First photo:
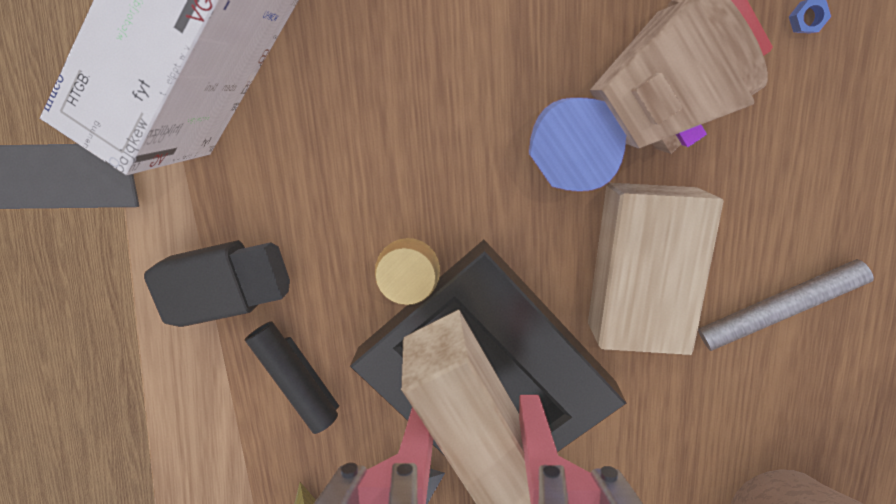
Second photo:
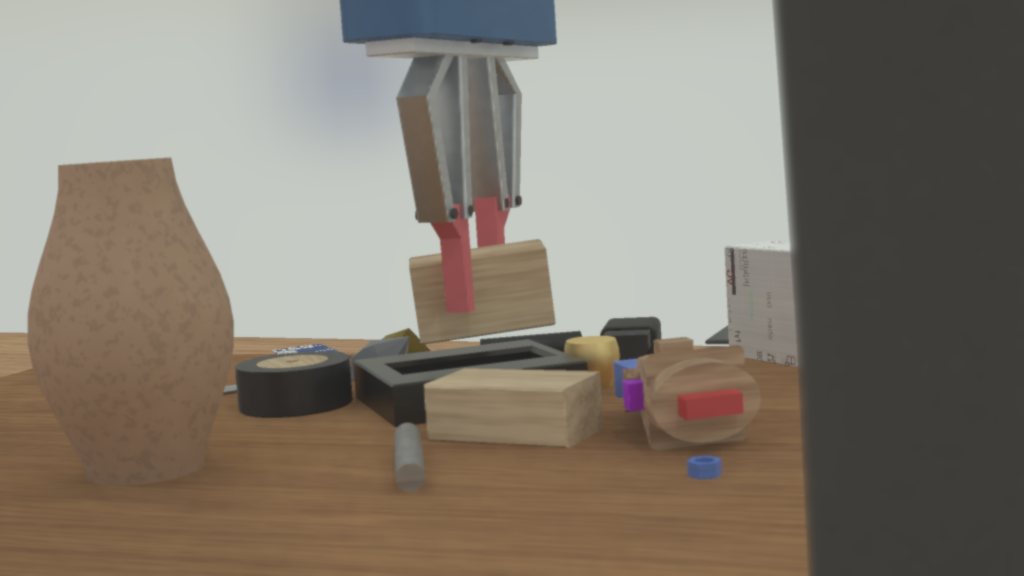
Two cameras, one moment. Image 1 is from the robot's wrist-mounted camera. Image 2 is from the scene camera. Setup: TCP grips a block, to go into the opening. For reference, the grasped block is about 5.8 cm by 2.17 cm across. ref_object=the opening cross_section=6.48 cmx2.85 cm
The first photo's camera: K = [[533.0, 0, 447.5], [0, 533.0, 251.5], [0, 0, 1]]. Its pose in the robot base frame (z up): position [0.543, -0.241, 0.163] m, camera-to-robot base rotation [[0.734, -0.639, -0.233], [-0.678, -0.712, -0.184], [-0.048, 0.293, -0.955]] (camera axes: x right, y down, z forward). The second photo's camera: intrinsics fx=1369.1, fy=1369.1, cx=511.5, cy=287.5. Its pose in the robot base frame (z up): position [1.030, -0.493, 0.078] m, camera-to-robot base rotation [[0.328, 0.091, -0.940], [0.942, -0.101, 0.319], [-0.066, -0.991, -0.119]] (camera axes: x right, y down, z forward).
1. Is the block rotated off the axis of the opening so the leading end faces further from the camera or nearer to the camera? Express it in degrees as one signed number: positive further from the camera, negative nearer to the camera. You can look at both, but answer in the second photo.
+5

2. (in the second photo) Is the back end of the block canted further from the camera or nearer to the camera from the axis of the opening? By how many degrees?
5 degrees nearer

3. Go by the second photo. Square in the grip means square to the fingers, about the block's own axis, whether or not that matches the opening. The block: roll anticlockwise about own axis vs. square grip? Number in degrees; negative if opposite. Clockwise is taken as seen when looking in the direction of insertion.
+26

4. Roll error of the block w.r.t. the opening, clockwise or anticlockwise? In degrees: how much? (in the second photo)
15 degrees clockwise

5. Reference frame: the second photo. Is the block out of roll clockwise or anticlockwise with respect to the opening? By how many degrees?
15 degrees clockwise

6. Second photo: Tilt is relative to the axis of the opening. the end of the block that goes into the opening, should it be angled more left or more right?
left

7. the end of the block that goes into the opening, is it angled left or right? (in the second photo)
right

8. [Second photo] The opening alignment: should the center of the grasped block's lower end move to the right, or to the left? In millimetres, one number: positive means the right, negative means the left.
-8.1

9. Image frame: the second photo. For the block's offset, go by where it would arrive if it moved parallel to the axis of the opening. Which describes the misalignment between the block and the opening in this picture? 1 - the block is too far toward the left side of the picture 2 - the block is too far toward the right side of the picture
2

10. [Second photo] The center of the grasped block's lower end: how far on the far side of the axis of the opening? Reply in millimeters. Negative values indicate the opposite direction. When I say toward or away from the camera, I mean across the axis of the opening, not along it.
+2.5

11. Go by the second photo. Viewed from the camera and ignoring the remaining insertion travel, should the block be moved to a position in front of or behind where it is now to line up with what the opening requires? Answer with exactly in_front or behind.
in_front
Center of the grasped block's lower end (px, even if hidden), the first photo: (468, 385)
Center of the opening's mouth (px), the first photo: (483, 383)
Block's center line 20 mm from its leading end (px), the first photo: (474, 418)
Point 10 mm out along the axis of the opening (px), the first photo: (484, 397)
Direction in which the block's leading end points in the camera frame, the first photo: [-0.06, -0.32, 0.95]
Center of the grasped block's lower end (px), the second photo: (486, 329)
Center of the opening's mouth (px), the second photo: (470, 359)
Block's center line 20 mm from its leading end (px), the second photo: (480, 284)
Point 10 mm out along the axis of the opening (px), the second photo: (468, 336)
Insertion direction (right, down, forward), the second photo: [0.07, 0.99, 0.12]
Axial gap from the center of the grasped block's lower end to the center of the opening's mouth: 12.0 mm
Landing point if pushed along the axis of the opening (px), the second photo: (488, 357)
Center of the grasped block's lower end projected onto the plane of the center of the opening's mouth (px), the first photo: (469, 368)

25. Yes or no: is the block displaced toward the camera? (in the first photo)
Yes
